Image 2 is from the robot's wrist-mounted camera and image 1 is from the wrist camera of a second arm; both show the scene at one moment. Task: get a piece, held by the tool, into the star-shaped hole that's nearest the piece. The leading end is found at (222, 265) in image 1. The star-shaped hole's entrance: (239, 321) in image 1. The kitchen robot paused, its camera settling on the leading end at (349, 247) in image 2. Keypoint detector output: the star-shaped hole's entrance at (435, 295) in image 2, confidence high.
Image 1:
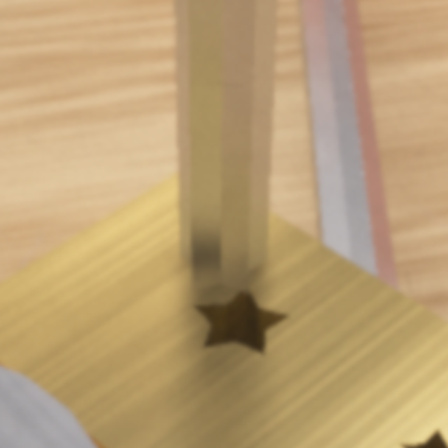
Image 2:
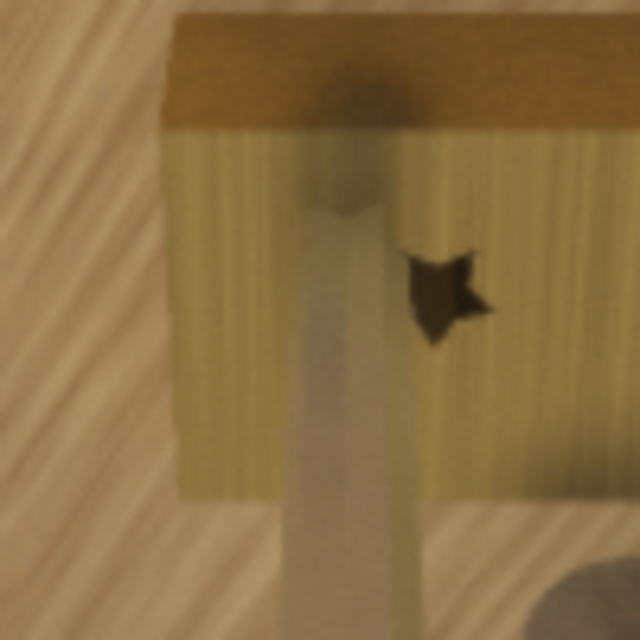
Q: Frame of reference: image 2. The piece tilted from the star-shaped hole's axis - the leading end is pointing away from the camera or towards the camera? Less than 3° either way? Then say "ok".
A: ok
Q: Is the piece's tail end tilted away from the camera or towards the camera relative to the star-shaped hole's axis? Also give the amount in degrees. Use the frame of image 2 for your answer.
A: 0°
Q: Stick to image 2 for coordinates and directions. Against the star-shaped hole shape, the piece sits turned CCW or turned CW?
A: CCW
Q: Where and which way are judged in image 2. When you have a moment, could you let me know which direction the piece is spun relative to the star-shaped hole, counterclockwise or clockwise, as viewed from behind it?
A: Counterclockwise
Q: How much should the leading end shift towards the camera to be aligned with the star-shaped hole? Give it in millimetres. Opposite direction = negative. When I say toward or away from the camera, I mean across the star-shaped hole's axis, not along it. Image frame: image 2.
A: -5.0
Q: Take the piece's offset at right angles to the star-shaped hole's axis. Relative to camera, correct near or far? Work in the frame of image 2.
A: Far
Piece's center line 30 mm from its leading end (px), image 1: (224, 29)
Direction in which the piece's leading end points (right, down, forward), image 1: [0.01, 0.69, 0.72]
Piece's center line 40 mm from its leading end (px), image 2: (349, 539)
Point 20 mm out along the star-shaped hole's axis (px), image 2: (443, 430)
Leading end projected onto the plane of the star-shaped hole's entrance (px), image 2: (349, 246)
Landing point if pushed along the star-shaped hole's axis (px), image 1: (222, 266)
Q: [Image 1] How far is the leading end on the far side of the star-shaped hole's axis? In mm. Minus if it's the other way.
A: 8.5
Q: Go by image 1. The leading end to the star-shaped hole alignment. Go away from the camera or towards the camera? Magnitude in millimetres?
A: Towards, 8.5 mm
